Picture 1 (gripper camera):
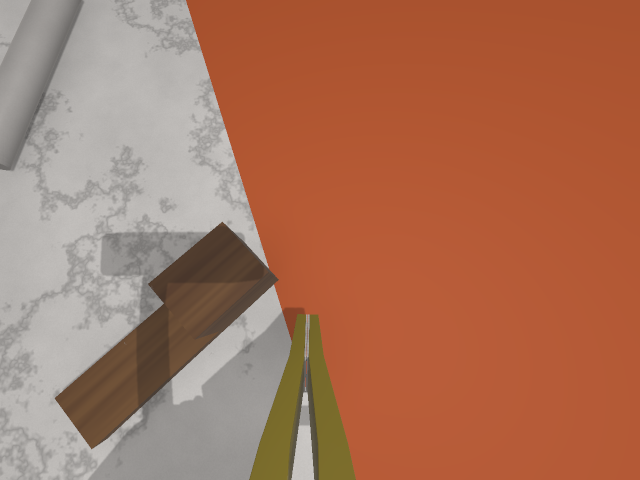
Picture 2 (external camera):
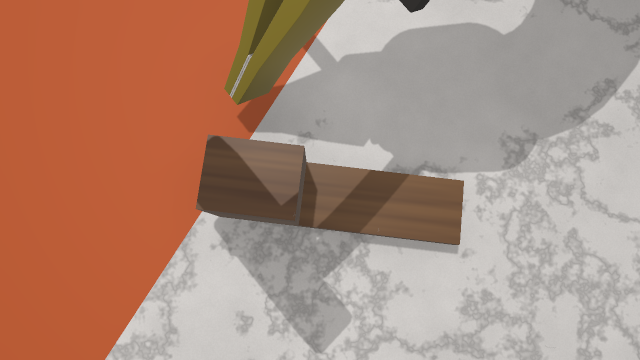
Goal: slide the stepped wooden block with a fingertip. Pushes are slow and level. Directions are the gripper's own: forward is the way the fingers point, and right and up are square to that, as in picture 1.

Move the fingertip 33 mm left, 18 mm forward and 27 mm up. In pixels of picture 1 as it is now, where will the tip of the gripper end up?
[251, 270]

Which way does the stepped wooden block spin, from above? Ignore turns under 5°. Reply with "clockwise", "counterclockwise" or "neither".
counterclockwise
